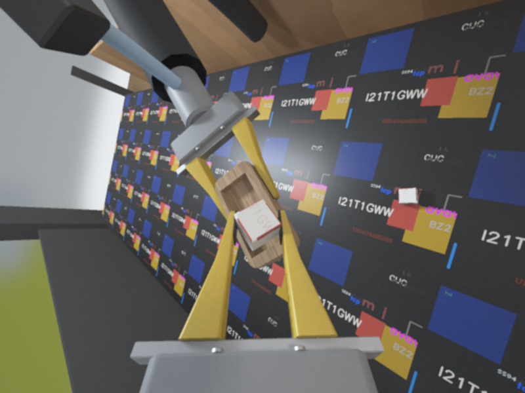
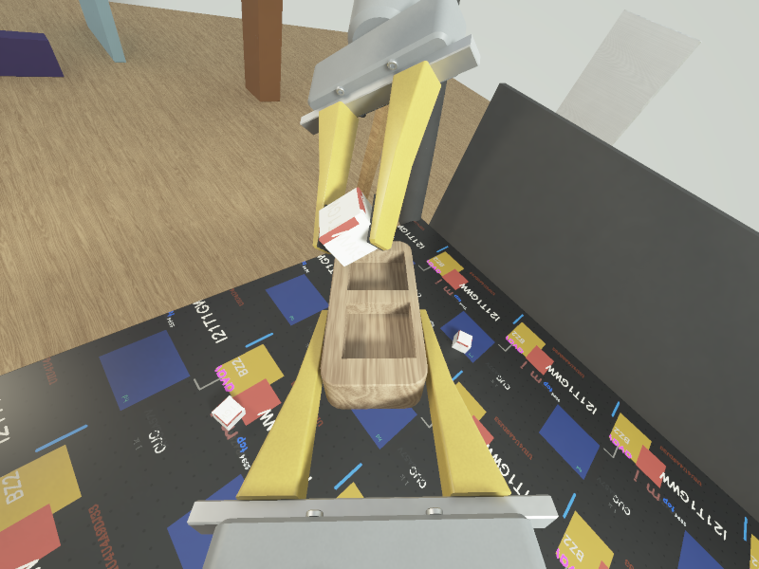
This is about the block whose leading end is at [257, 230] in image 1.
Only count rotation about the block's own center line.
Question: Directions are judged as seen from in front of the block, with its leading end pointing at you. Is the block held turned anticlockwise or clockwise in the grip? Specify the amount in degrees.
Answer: clockwise, 32 deg

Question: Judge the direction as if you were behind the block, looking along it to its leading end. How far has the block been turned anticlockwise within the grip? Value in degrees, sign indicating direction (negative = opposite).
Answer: 32

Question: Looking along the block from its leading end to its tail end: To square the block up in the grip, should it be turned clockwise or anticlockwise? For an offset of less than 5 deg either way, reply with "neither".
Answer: anticlockwise
